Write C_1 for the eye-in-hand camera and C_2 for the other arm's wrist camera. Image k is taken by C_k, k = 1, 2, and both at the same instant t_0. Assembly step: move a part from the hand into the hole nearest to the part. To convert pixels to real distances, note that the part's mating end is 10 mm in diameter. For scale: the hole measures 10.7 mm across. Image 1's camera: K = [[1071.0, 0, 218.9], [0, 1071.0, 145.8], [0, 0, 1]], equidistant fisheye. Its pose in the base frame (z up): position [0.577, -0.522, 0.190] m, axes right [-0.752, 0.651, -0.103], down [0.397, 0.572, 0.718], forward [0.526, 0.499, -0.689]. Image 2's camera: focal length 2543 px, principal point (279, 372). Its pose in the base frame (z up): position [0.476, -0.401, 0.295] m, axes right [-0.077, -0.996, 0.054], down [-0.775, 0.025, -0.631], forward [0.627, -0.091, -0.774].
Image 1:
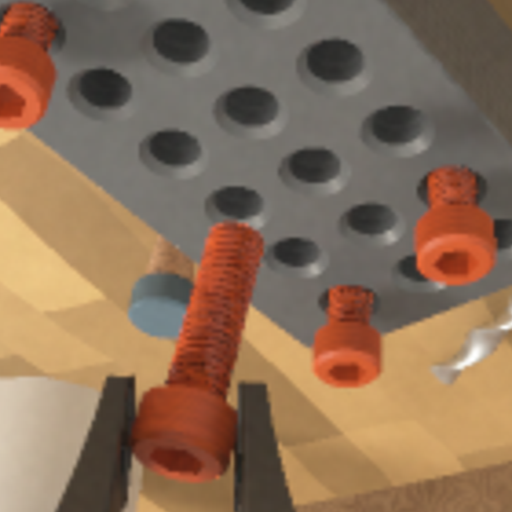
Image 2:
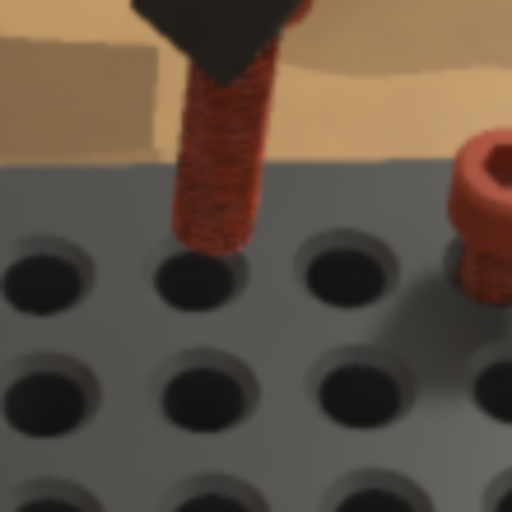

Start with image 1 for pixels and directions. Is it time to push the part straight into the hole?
No. Tilt the part's tail end 6 deg to the right, pivoting on its tip. Then slide it straight in.
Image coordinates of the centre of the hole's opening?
(250, 113)
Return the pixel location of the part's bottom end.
(237, 238)
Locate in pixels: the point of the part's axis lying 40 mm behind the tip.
(181, 442)
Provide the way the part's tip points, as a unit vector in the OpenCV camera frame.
[0.22, -0.71, 0.67]
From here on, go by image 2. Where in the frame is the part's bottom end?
(211, 228)
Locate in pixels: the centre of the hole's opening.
(203, 391)
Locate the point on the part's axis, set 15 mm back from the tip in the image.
(224, 130)
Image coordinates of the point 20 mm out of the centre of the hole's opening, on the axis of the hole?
(208, 287)
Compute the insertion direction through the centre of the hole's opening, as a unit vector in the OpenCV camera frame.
[-0.05, 0.63, 0.77]
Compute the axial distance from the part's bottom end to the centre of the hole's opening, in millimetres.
30.9 mm
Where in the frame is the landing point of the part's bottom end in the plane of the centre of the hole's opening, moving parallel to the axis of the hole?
(203, 393)
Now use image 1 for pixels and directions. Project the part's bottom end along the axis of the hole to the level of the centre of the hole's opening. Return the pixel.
(251, 113)
